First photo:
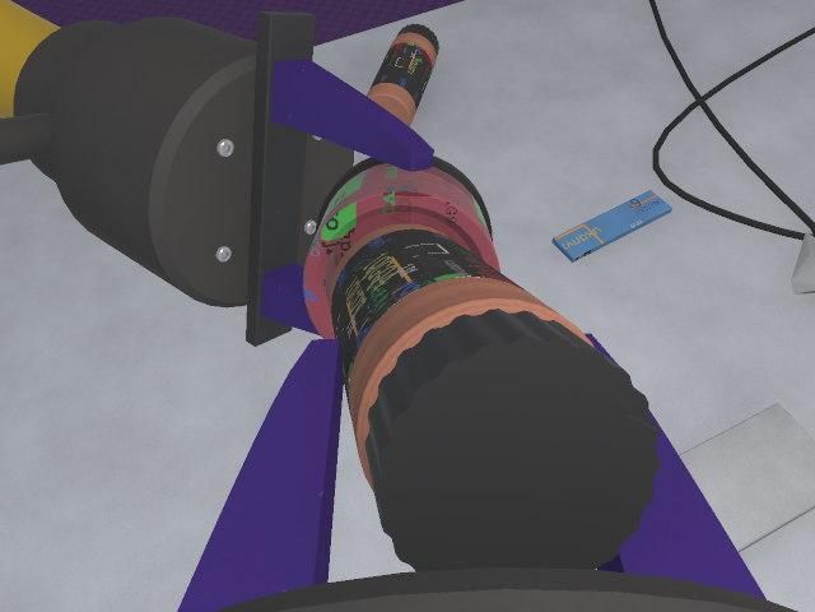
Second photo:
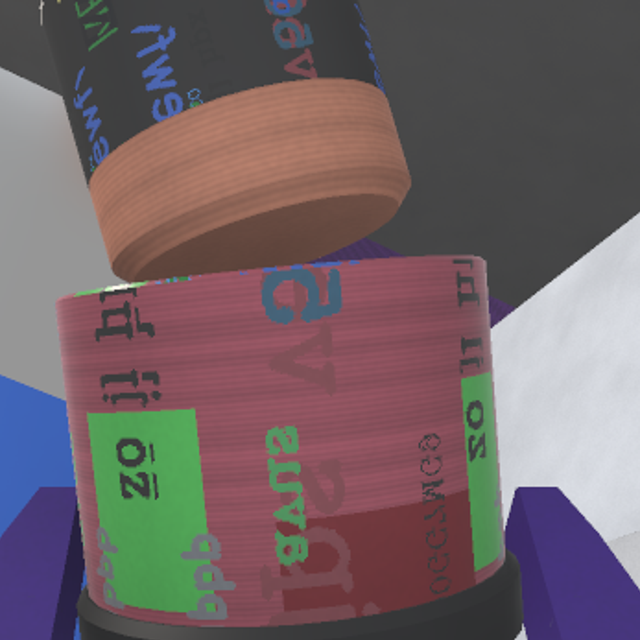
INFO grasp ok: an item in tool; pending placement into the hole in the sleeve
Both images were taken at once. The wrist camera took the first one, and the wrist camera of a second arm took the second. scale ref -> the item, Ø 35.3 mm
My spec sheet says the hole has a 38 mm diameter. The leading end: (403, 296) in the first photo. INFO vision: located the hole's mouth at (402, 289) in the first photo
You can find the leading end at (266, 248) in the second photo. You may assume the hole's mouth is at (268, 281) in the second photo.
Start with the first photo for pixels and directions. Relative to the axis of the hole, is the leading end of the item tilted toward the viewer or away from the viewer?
away

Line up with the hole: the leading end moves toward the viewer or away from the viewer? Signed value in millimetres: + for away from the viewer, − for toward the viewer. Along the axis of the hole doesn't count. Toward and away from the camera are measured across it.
-0.2

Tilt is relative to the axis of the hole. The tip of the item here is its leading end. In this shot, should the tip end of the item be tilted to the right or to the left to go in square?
It should be tilted to the right.

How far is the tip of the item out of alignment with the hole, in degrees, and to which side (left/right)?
9 degrees, left
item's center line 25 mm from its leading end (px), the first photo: (422, 325)
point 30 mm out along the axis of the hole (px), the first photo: (399, 346)
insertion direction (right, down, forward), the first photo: [0.01, -0.40, 0.91]
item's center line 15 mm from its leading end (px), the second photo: (230, 123)
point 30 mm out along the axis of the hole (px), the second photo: (243, 8)
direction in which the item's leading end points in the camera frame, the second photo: [0.27, 0.96, -0.03]
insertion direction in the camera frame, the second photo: [0.09, 0.99, 0.11]
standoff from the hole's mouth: 3.7 mm
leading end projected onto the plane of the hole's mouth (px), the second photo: (269, 281)
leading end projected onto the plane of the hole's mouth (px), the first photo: (403, 290)

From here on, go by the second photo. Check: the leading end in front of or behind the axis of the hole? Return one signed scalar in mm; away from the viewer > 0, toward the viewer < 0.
0.3
